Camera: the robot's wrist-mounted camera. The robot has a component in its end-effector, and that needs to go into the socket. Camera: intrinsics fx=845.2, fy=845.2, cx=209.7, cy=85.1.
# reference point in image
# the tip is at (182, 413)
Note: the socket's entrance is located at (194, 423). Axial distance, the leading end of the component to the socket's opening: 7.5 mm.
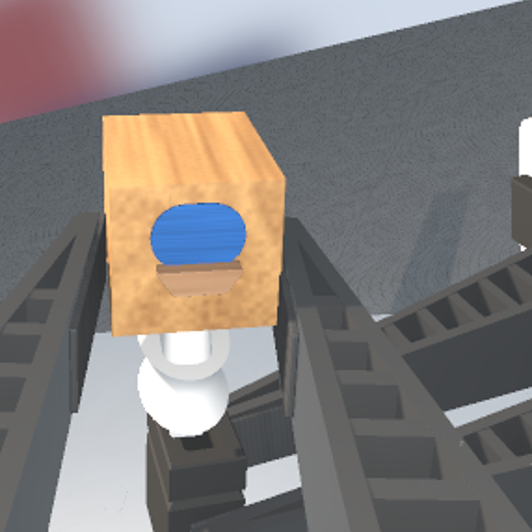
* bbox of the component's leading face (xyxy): [164, 391, 202, 437]
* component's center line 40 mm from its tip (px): (184, 190)
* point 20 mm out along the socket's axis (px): (198, 323)
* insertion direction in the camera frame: [-0.03, 0.96, 0.28]
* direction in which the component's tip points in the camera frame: [-0.02, 0.96, 0.27]
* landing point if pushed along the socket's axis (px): (181, 451)
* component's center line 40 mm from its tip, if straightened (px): (189, 190)

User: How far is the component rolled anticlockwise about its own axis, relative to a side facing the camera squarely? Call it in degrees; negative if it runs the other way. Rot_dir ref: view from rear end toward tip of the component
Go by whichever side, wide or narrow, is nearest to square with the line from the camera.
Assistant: 7

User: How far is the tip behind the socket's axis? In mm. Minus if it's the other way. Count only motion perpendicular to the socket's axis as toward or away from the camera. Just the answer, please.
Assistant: -7.2

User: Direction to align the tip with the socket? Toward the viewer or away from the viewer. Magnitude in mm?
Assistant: away, 7.2 mm

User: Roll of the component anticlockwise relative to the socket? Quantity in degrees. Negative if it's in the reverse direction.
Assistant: -6

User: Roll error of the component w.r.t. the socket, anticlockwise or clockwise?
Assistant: clockwise

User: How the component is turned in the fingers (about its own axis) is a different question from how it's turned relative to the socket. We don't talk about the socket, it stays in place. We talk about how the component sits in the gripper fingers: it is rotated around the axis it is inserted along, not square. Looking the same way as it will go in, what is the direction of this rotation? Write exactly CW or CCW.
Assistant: CCW

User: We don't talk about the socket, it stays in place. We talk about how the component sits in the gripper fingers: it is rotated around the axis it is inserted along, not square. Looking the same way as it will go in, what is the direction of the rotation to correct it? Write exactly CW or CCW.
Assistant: CW

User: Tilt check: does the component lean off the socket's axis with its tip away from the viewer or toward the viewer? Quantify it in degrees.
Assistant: 0 deg

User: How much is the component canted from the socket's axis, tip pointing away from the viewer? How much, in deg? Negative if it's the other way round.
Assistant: 0
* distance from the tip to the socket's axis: 7.5 mm
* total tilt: 1 deg
